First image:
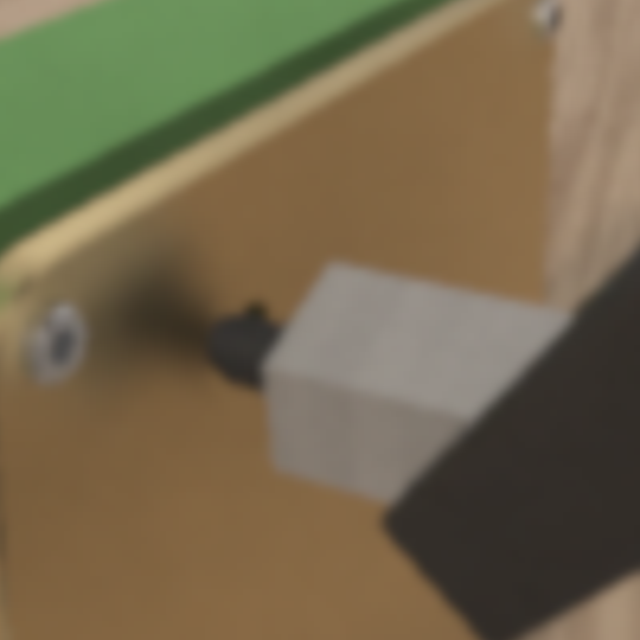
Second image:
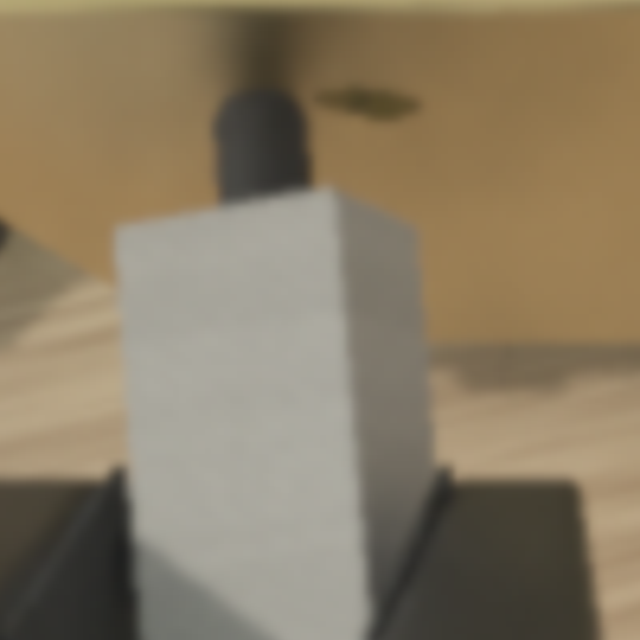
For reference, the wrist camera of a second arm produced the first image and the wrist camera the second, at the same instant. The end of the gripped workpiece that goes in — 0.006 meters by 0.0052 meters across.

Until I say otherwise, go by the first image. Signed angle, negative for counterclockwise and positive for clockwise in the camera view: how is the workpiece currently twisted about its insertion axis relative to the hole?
-11°

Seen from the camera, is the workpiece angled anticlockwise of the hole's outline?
Yes

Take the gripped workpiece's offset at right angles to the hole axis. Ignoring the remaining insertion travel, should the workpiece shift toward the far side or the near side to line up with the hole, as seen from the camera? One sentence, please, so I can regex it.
It should shift toward the far side.

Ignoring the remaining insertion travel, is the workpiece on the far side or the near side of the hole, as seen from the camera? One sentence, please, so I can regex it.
It is on the near side.

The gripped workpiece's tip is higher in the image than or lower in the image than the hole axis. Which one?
lower

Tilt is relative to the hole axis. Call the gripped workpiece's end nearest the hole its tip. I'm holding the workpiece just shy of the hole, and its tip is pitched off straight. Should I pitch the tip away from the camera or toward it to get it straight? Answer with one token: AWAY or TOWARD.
AWAY

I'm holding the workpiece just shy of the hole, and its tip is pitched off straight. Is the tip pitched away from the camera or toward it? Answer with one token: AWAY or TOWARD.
TOWARD
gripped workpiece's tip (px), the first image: [218, 342]
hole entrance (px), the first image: [251, 334]
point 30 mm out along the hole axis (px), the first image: [614, 448]
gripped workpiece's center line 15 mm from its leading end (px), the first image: [401, 387]
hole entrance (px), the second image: [367, 102]
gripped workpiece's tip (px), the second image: [258, 100]
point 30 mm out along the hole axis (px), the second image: [345, 637]
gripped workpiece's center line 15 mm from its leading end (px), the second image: [279, 365]
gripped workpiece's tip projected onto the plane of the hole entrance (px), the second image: [259, 93]
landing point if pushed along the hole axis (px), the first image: [214, 341]

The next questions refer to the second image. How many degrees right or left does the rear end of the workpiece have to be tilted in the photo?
7° left.
